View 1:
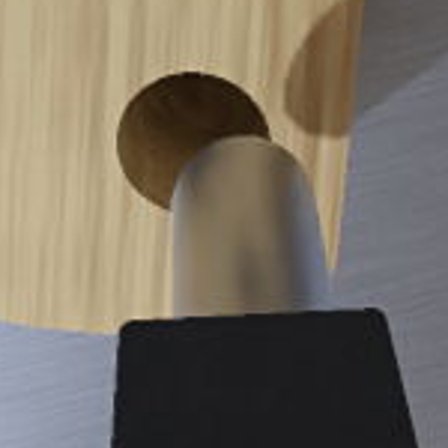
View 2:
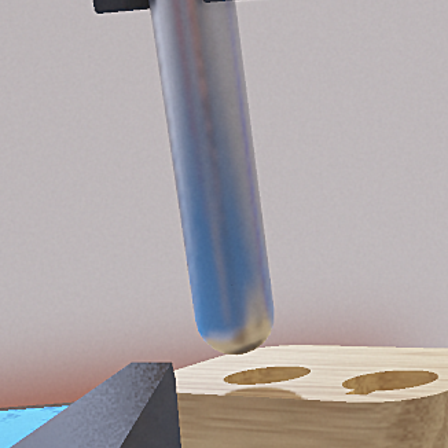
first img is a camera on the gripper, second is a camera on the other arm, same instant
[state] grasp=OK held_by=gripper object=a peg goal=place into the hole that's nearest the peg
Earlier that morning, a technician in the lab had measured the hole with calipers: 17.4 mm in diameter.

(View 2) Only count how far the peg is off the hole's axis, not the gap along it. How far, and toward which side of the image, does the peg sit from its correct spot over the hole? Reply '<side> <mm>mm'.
left 4.8mm

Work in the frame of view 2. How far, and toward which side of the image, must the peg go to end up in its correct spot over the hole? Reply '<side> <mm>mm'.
right 4.8mm

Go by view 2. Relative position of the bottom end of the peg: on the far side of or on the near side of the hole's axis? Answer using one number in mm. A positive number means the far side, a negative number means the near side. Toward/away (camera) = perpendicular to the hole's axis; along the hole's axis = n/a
-3.6

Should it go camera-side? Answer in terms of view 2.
No.

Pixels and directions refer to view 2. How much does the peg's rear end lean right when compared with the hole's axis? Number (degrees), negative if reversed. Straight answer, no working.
-1

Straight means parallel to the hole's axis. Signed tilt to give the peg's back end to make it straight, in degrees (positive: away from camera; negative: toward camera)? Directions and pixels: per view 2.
+5°

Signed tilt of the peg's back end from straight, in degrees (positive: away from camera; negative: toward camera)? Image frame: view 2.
-5°
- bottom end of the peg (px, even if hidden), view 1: [241, 181]
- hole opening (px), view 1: [193, 145]
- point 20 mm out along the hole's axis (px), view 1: [177, 219]
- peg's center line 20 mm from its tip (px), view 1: [248, 255]
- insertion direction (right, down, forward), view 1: [0.04, -0.37, 0.93]
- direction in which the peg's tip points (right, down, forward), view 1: [-0.05, -0.33, 0.94]
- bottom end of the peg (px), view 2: [239, 352]
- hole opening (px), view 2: [267, 375]
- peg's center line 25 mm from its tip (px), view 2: [222, 225]
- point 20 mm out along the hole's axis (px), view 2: [256, 274]
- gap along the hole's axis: 5.6 mm
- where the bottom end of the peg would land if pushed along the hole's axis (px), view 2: [243, 381]
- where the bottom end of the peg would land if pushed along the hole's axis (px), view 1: [244, 161]
